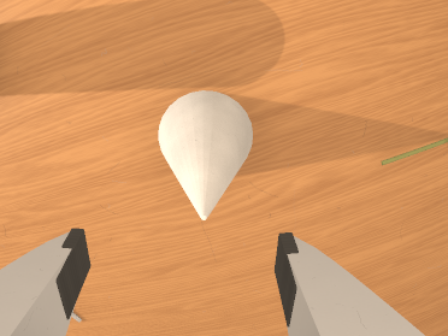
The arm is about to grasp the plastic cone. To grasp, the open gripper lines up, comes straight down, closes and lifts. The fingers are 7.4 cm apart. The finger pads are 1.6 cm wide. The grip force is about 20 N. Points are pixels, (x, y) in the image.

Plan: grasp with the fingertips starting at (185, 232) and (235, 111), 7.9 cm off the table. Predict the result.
It's held firmly, and lifts cleanly.
